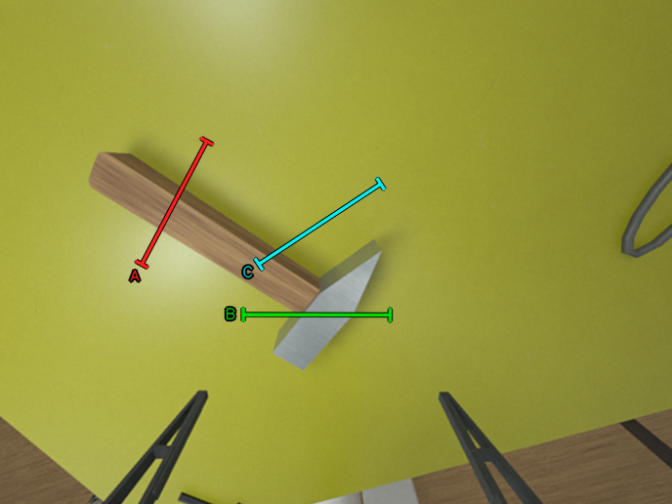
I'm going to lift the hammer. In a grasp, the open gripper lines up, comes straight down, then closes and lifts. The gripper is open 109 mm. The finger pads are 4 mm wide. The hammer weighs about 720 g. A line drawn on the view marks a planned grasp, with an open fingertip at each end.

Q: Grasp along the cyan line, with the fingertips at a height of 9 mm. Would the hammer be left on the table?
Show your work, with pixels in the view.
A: Open fingertips: (258, 264) and (380, 183)
Way in: a finger hits the hammer at (252, 268).
Answer: Yes
